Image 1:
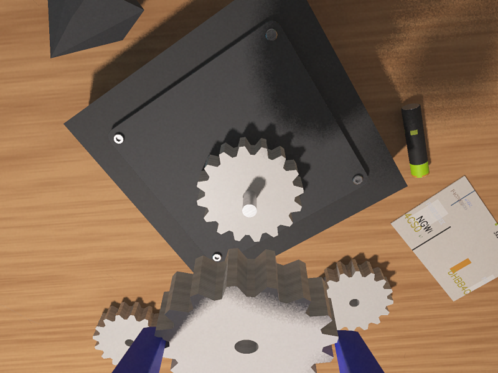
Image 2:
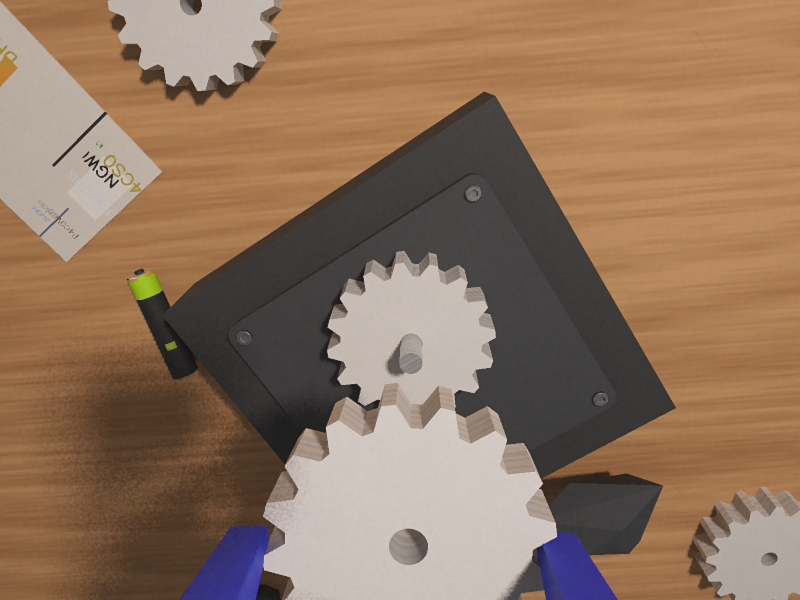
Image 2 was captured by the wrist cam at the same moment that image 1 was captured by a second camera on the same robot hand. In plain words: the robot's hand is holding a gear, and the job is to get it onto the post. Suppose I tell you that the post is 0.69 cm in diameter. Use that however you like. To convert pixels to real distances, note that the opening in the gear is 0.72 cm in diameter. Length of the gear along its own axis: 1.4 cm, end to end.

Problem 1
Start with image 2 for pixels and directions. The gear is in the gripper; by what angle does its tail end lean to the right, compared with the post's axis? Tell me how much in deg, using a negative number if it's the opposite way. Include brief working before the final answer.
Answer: Leading end at (409, 511)
10 mm back along its center line: (408, 536)
If it were straight, that would be at (409, 544)
The difference has a component of 0.5 px to the left
At about 5.34 px/mm, that's 0.5 / 5.34 = 0.1 mm
Its tail end leans asin(0.1 / 10) = 1° that way, so its leading end points to the right
Answer: -1
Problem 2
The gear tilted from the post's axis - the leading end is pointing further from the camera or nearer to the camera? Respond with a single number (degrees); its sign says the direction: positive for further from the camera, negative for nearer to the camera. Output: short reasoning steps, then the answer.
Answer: If it were straight, the gear would be seen about 37° from end-on
It's seen about 27° from end-on
Its tail end leans 37 - 27 = 10° nearer to the camera, so its leading end points further from the camera
Answer: 10
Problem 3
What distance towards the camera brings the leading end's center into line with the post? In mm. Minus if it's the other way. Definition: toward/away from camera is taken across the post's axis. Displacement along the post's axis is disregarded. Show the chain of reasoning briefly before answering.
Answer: Image 2: leading end at (409, 511), post at (410, 363)
Image 1: leading end at (246, 308), post at (249, 210)
Let g be the gap along the axis, d the offset away from image 2's camera, and s the offset to the right in image 2
s ≈ -0.1 mm
In image 2 it looks 29.7 mm out along the axis: 0.42 g + 0.91 d = 29.7
In image 1 it looks 31.3 mm out along the axis: 0.48 g - 0.88 d + 0.02 s = 31.3
Solving: g = 67.7 mm, d = 1.4 mm
Answer: 1.4
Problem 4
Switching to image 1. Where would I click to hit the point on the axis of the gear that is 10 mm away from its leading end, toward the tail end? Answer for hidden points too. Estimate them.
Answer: (246, 335)
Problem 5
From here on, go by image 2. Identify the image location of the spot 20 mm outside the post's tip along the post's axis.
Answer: (410, 395)
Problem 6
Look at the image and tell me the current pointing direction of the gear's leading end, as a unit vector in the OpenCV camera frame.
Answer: [0.02, -0.16, 0.99]
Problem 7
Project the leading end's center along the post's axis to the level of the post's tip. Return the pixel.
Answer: (410, 367)
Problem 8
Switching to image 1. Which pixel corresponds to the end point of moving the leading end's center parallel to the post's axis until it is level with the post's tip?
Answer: (249, 208)
